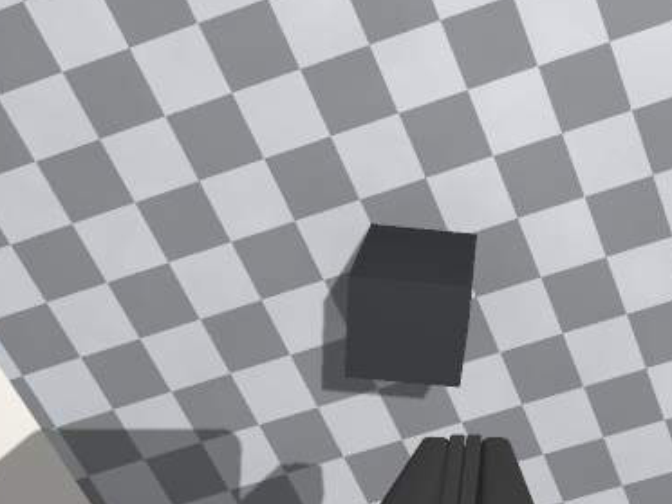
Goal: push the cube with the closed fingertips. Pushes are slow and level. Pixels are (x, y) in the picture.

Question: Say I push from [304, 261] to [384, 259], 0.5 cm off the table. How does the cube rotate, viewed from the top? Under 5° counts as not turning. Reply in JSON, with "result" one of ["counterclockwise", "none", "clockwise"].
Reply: {"result": "clockwise"}
